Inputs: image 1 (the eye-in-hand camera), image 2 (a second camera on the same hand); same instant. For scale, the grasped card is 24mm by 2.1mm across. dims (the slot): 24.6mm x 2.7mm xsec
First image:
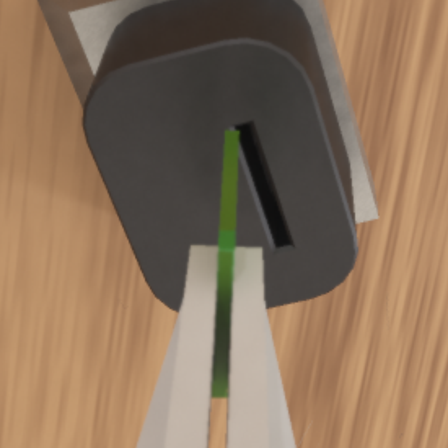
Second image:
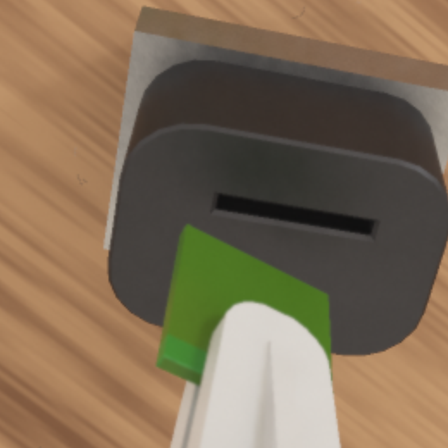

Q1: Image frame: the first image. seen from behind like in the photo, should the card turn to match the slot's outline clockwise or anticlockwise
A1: anticlockwise
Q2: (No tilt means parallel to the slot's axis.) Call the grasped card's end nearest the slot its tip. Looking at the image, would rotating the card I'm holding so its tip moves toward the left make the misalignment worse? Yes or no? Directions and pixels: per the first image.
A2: Yes
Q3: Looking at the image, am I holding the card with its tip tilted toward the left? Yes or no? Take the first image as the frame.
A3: Yes
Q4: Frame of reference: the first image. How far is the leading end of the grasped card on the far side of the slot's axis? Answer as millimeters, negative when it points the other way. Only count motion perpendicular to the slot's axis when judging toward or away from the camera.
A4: -3.7
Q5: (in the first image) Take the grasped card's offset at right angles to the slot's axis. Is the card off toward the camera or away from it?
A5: toward
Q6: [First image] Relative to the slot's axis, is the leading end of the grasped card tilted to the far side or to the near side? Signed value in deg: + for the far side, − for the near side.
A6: 1
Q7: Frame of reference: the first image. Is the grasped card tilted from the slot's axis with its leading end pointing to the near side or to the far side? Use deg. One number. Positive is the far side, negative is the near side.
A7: 1
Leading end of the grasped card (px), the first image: [228, 198]
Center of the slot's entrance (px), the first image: [263, 189]
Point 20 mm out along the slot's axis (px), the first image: [260, 261]
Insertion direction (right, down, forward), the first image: [-0.01, -0.48, 0.88]
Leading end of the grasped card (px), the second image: [255, 264]
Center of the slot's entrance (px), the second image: [295, 217]
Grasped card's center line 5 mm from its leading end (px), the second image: [254, 282]
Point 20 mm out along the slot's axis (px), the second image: [296, 292]
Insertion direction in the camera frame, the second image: [-0.05, -0.50, 0.87]
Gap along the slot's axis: 8.9 mm
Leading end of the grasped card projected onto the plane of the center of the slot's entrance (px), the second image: [257, 232]
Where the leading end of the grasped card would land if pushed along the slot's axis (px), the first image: [231, 168]
